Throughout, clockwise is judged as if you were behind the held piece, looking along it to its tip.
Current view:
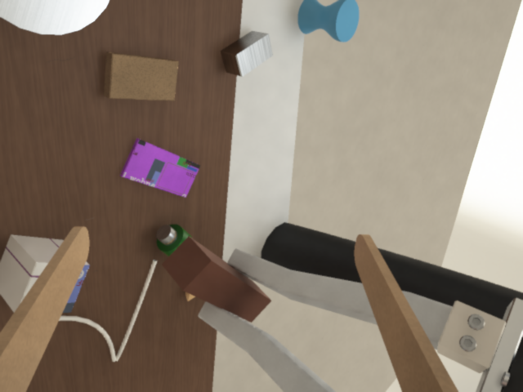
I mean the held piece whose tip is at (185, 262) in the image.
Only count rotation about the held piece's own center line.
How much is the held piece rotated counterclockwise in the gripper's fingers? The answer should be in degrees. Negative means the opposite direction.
17
